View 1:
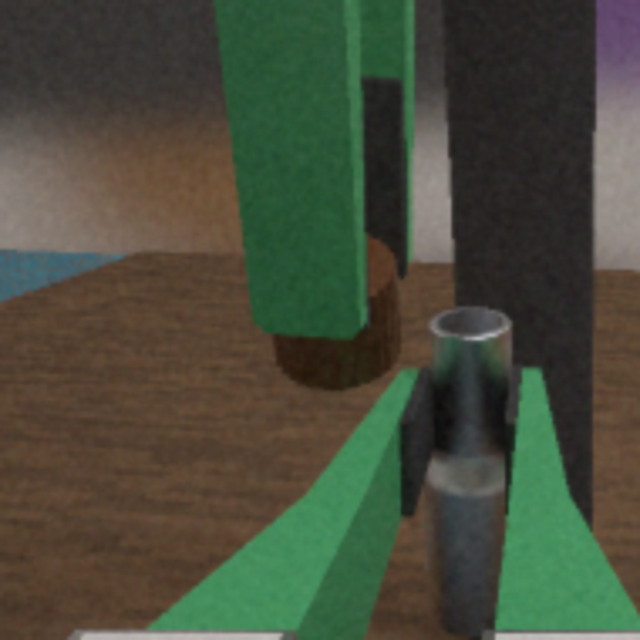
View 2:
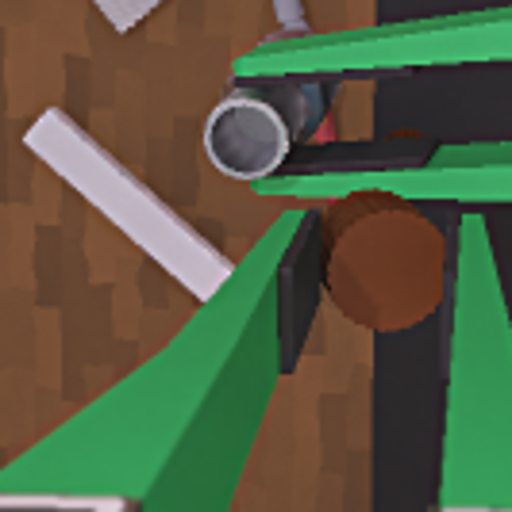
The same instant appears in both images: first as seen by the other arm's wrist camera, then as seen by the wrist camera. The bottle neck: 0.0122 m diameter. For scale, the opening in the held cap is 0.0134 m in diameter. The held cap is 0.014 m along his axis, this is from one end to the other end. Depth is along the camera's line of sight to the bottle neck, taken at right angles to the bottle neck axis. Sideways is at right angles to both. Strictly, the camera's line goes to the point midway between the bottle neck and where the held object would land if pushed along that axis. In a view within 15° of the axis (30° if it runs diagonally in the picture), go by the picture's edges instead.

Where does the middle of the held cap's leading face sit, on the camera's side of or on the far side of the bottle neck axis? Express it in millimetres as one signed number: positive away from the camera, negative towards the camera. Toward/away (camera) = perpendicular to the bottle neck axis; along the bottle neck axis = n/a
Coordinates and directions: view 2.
6

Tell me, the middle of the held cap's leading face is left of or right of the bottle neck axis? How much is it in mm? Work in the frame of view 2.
Right, 23 mm

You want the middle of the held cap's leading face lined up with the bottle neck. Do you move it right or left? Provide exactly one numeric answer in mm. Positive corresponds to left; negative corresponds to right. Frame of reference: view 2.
23

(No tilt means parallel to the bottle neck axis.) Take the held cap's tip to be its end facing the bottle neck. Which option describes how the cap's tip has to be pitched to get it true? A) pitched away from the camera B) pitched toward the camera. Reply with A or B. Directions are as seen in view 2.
B

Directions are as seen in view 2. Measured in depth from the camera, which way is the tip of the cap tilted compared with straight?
Away from the camera

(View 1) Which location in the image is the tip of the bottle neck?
(470, 322)

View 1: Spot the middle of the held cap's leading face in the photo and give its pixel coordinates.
(339, 348)

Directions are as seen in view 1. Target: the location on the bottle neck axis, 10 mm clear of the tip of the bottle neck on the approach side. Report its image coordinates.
(468, 259)

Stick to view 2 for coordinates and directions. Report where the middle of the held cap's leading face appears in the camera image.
(369, 245)

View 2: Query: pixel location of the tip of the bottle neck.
(245, 139)

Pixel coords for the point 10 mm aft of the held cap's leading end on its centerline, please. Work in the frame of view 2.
(384, 263)

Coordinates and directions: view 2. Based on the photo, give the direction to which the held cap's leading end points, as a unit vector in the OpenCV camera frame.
[-0.27, -0.20, 0.94]

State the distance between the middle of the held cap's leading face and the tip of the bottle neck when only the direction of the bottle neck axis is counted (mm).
3 mm

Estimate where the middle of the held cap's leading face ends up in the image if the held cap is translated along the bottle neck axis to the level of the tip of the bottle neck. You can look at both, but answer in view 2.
(370, 239)

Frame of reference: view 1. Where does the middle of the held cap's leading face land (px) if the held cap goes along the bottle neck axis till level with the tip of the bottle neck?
(340, 366)
